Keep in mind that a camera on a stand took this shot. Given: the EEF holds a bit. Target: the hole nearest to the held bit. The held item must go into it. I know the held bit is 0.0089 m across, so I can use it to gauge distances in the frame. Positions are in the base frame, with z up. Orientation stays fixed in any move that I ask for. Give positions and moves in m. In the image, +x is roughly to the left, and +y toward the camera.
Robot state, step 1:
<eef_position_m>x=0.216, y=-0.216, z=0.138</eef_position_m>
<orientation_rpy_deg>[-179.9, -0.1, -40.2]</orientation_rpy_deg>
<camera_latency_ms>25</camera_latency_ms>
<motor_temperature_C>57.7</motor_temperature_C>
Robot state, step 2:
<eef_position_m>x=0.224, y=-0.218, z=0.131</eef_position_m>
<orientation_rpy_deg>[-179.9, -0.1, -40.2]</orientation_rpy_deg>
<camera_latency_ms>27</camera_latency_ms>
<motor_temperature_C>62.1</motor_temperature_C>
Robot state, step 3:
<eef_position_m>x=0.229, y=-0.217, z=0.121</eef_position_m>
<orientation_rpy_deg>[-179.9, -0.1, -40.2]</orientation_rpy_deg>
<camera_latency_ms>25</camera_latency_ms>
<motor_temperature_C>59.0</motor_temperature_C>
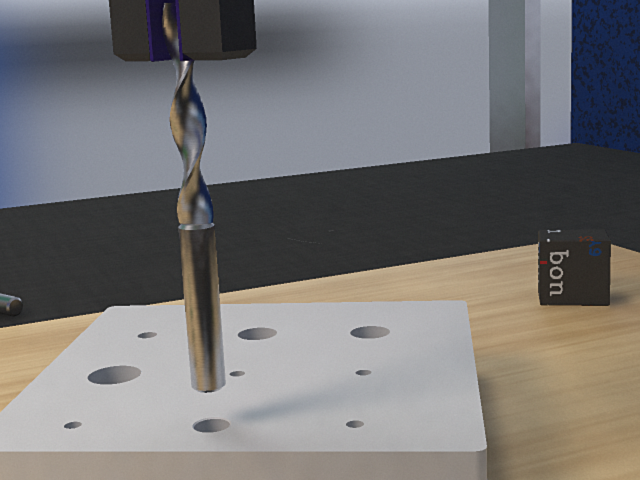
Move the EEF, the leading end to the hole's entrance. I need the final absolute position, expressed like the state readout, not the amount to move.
x=0.229, y=-0.217, z=0.111
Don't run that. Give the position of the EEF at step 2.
x=0.224, y=-0.218, z=0.131
